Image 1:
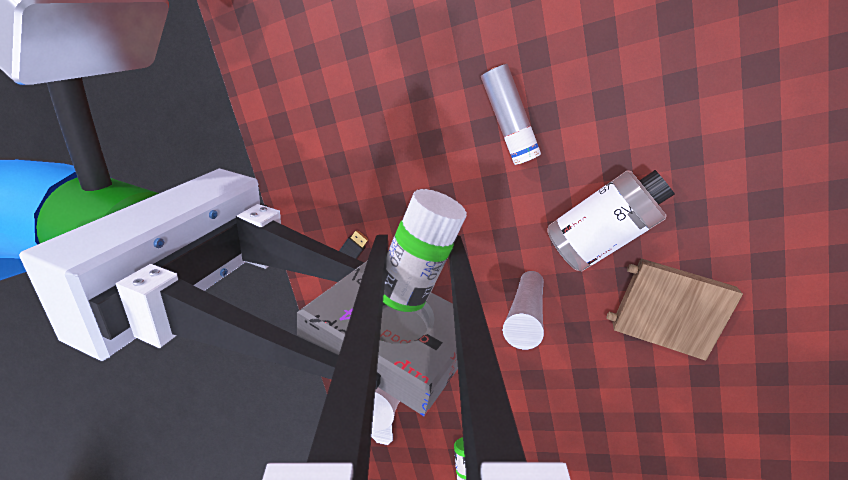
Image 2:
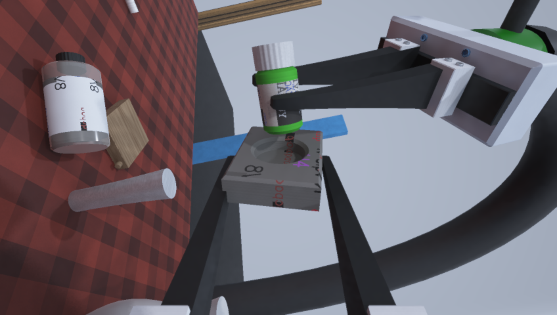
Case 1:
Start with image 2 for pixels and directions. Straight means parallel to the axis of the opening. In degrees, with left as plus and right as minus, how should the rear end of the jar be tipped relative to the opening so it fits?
-8.7°

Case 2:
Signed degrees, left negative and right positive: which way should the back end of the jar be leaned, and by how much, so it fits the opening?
+8.7°

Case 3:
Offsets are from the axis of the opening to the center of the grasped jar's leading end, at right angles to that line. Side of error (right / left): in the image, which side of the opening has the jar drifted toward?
Right

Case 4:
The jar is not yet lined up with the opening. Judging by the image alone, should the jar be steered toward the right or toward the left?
Toward the left

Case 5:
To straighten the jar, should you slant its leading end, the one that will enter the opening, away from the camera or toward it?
away

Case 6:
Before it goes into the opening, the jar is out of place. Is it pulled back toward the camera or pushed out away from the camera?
Pushed out

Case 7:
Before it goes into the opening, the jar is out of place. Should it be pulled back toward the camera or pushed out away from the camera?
Pulled back
